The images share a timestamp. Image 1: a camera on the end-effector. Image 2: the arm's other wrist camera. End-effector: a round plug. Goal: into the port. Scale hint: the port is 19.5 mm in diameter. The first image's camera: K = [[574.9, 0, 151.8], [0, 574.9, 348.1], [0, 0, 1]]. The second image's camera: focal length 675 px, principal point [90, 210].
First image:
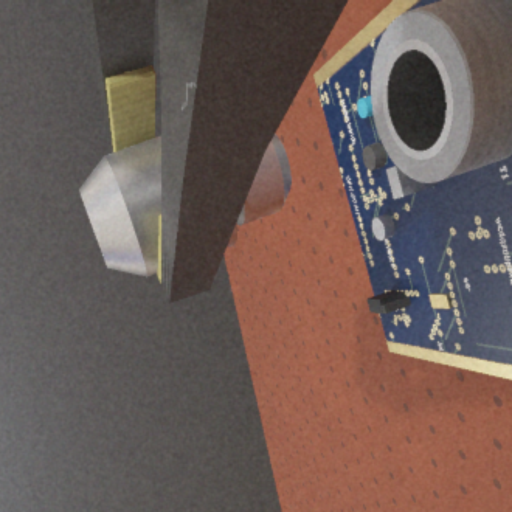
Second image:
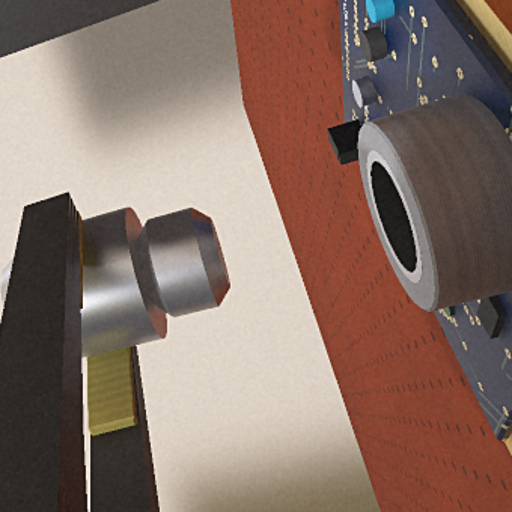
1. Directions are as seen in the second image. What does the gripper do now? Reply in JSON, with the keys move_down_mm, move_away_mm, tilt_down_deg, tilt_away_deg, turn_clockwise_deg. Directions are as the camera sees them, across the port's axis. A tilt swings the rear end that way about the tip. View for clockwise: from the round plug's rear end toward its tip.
{"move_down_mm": 2.1, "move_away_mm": -4.3, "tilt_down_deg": 1, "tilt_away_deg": -2, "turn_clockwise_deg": 0}
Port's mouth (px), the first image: [414, 102]
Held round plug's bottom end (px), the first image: [277, 163]
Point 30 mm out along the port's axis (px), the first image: [276, 147]
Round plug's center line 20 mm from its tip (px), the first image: [186, 196]
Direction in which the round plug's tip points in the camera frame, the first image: [0.94, -0.34, 0.03]
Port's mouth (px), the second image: [392, 216]
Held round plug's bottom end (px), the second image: [220, 252]
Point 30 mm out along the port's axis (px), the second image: [218, 265]
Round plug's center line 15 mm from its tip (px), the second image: [142, 273]
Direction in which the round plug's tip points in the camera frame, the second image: [0.94, -0.27, -0.22]
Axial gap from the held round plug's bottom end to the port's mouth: 0.0291 m
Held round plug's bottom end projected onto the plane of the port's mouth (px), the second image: [383, 206]
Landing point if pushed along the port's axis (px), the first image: [407, 120]
